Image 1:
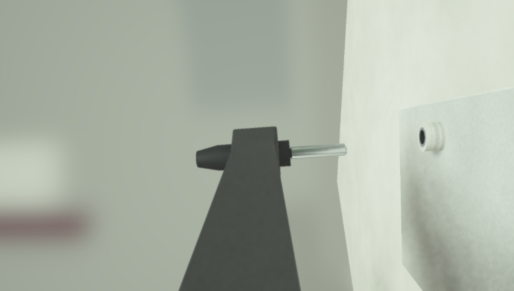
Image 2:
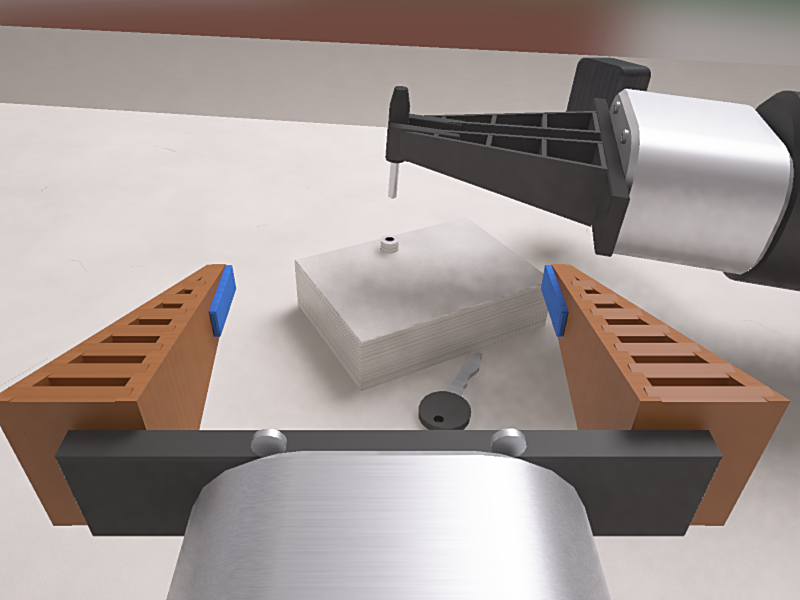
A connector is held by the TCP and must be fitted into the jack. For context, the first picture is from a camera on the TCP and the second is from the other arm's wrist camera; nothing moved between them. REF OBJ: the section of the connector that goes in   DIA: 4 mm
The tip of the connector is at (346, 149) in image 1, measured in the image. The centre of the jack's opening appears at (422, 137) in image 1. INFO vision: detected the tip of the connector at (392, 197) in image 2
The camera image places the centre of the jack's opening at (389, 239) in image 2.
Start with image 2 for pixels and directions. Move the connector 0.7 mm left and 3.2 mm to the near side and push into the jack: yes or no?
No. That move goes the wrong way. Swing the connector's tail end 3° left, pivoting on its tip. Move the connector 0.7 mm left and 3.2 mm to the far side. Then guide it straight in.
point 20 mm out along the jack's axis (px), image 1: (356, 139)
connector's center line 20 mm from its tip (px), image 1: (283, 153)
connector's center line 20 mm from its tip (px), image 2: (395, 155)
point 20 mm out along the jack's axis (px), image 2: (390, 200)
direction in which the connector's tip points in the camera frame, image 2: [-0.07, 0.81, 0.58]
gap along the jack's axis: 23.0 mm
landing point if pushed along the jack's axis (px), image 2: (391, 242)
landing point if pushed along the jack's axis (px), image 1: (421, 146)

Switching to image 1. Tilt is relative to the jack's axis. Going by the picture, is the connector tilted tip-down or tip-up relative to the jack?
tip-up

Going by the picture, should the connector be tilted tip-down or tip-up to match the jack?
tip-down
